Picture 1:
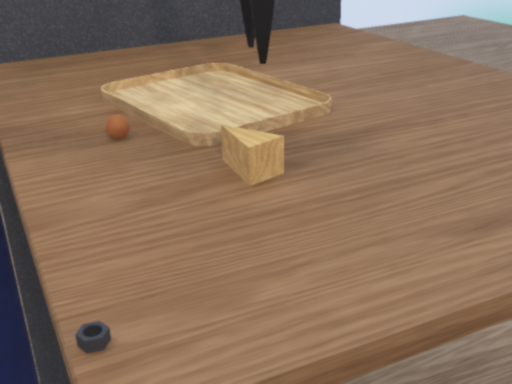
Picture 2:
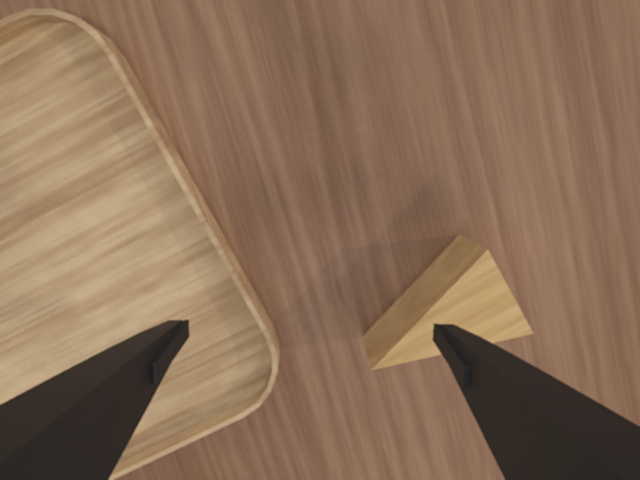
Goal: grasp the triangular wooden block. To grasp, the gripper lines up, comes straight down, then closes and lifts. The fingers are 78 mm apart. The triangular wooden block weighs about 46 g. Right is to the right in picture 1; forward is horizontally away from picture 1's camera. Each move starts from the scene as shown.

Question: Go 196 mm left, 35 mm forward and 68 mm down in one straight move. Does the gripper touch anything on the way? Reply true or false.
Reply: false

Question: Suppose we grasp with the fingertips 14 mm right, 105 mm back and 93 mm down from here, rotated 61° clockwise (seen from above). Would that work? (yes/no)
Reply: no

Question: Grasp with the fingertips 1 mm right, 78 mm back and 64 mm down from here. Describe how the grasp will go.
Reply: The fingers miss it, and close on air.

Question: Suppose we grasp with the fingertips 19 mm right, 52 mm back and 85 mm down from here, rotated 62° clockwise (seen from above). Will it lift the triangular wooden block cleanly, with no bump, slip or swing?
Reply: No

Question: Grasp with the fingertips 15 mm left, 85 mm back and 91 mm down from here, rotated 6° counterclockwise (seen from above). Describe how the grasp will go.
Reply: A finger hits the triangular wooden block on the way in.
